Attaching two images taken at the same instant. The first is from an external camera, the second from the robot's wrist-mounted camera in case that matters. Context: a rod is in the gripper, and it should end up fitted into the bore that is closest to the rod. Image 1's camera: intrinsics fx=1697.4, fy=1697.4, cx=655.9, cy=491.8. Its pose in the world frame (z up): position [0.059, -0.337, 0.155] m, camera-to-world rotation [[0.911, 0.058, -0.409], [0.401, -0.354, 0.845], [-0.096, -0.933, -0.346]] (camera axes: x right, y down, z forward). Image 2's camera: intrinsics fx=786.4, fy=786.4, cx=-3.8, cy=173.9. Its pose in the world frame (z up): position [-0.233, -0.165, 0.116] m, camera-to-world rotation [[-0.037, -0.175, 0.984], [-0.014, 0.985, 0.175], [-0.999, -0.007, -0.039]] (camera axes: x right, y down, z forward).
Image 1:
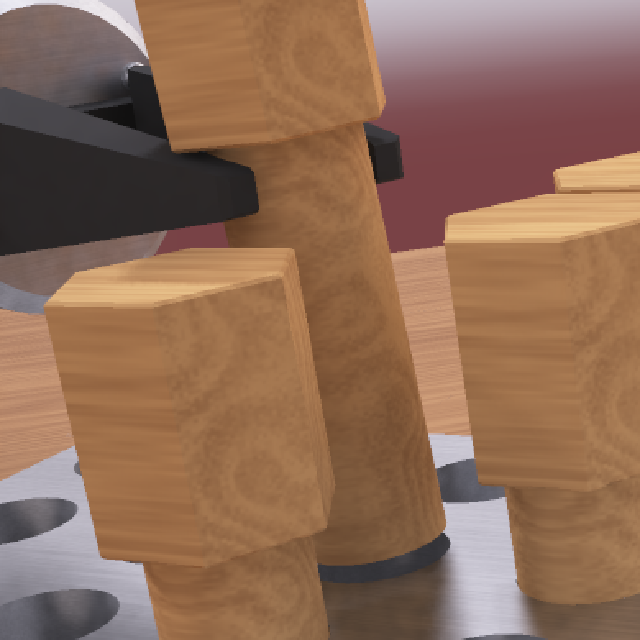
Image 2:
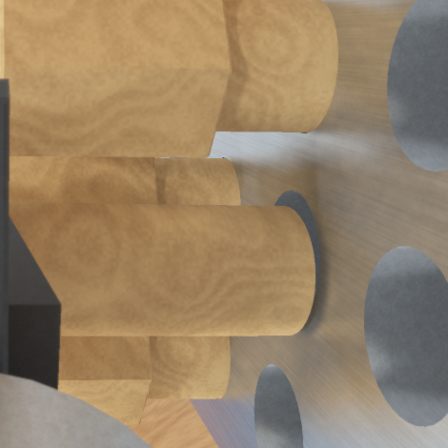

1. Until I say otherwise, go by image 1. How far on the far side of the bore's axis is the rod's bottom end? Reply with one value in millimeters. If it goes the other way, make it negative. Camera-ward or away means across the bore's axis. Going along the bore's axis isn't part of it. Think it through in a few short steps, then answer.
Image 1: tip at (375, 536), bore at (376, 552)
Image 2: tip at (283, 270), bore at (291, 254)
Let g be the gap along the axis, d the offset away from image 1's camera, and s the offset to the right in image 1
s ≈ 0.3 mm
In image 1 it looks 2.7 mm out along the axis: 0.93 g + 0.36 d = 2.7
In image 2 it looks 2.8 mm across the axis (down is positive): 0.94 d + 0.34 s = 2.8
Solving: g = 1.8 mm, d = 2.9 mm
Final answer: +2.9
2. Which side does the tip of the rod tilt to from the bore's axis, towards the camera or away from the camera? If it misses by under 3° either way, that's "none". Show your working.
If it were straight, the rod would be seen about 70° from end-on
It's seen about 70° from end-on
Its tail end leans 70 - 70 = 0°
Final answer: none
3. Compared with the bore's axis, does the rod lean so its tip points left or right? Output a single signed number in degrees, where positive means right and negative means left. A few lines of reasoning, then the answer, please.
Tip at (375, 536)
50 mm back along its center line: (307, 236)
If it were straight, that would be at (325, 234)
The difference has a component of 17.9 px left
At about 6.63 px/mm, that's 17.9 / 6.63 = 2.7 mm
Its tail end leans asin(2.7 / 50) = 3° that way, so its tip points right
Final answer: +3
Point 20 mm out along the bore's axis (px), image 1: (357, 436)
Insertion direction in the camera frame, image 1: [0.10, 0.93, 0.35]
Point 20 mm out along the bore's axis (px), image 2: (184, 254)
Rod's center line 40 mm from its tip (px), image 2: (68, 268)
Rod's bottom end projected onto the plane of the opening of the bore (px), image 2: (293, 270)
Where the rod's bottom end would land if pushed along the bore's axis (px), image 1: (377, 546)
